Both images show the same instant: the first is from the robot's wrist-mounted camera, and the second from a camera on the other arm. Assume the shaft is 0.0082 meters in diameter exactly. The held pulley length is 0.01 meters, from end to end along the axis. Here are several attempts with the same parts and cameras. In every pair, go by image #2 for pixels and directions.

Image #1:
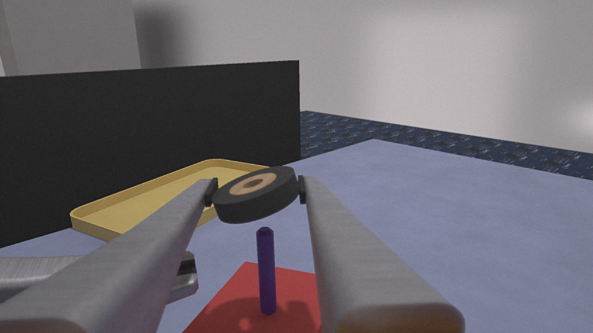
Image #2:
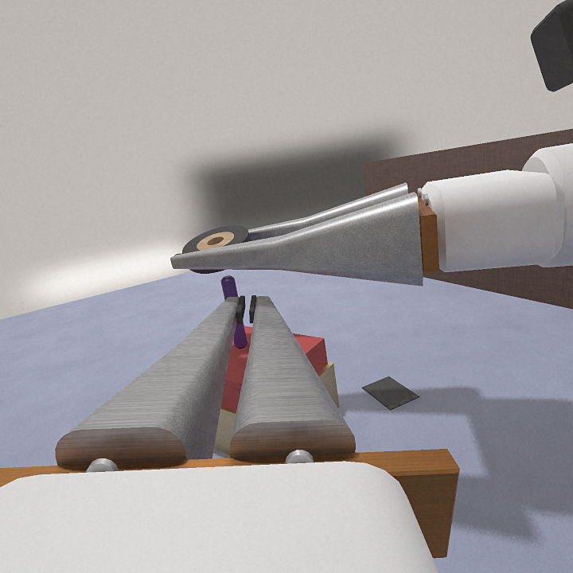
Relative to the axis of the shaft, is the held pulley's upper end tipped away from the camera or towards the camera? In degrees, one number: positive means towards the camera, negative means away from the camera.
14
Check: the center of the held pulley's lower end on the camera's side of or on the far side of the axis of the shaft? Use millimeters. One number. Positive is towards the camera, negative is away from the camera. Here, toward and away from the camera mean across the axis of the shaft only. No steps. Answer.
1.3
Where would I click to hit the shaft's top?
(226, 276)
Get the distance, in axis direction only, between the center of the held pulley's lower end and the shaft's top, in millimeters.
12.7 mm

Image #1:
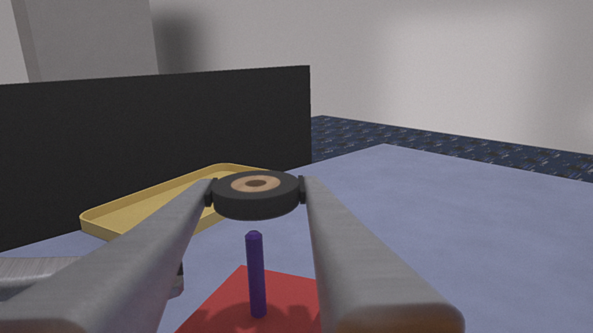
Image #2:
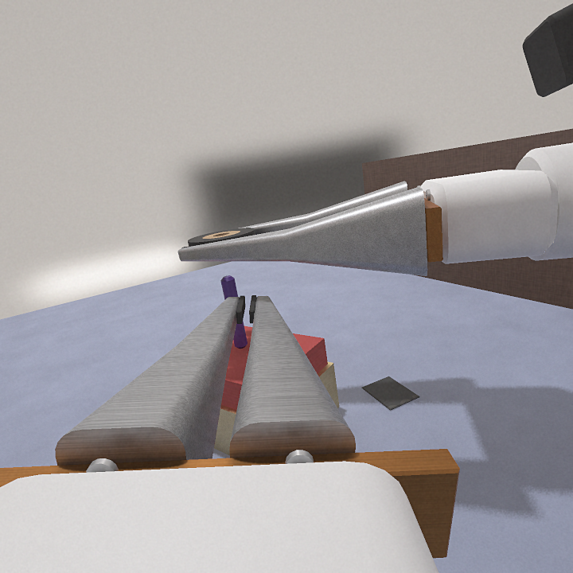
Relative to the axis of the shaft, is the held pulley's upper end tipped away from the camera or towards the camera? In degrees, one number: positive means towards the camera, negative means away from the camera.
0
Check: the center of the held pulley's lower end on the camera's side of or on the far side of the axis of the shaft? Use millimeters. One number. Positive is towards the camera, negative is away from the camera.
-2.1
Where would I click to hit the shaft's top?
(226, 276)
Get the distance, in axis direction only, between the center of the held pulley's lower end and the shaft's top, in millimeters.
14.5 mm

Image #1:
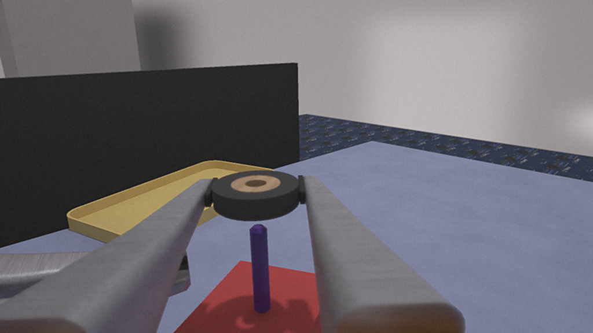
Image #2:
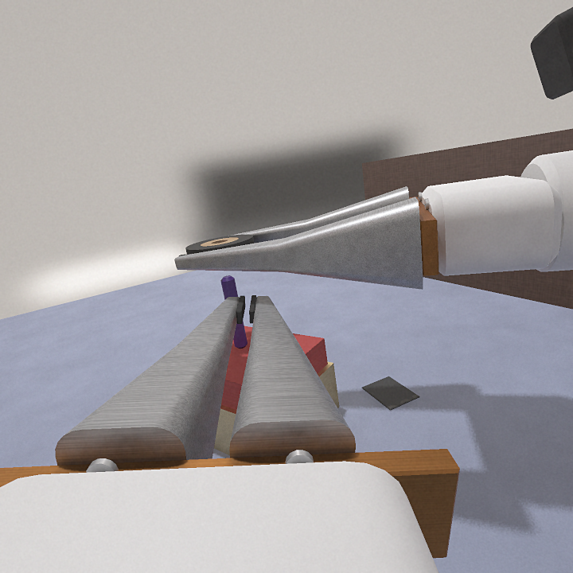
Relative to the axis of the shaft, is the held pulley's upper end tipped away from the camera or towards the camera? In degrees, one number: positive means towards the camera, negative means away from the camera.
0
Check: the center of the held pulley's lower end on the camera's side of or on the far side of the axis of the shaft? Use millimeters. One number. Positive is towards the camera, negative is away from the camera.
0.0
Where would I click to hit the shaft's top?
(226, 276)
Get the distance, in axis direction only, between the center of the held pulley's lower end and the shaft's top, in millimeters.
11.0 mm

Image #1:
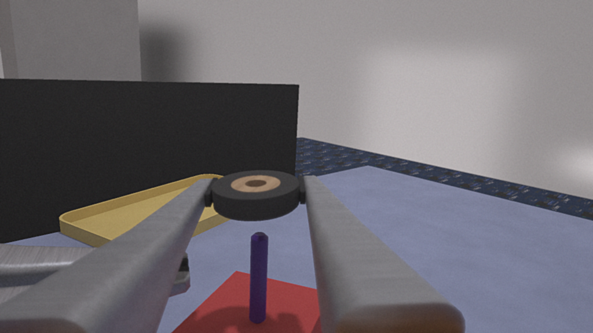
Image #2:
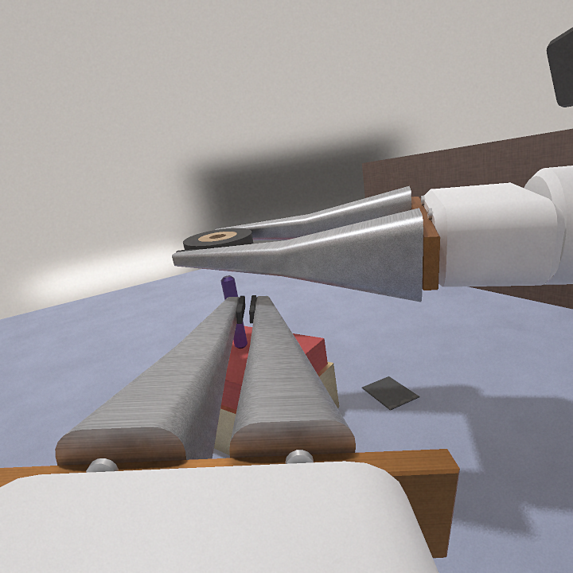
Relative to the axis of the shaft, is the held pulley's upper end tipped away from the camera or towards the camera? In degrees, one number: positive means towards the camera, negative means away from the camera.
5
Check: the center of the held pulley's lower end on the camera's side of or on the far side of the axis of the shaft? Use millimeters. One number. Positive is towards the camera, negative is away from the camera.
1.4
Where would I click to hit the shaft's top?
(226, 276)
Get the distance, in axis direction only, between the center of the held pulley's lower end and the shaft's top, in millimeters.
14.5 mm

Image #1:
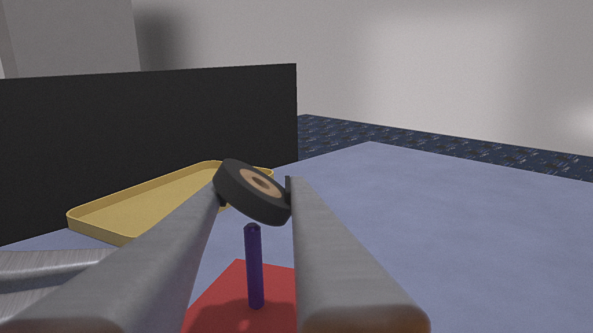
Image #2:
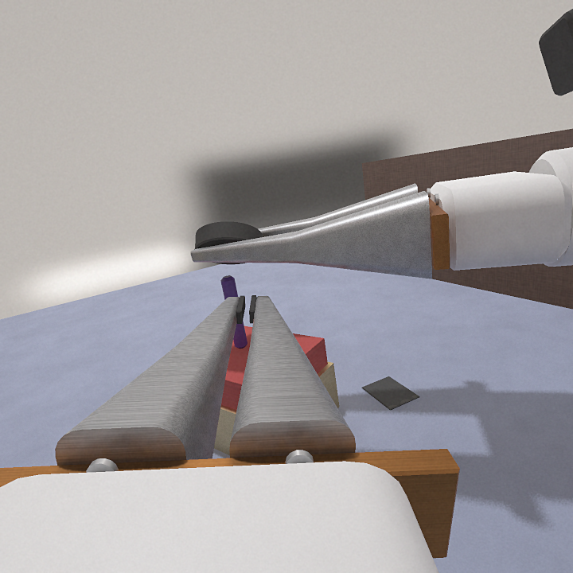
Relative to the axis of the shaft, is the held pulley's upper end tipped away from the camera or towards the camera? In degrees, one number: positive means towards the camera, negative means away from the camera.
-33
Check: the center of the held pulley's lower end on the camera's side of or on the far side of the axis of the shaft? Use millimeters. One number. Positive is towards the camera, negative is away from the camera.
2.1
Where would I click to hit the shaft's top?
(226, 276)
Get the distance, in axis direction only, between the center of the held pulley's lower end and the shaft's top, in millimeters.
13.9 mm
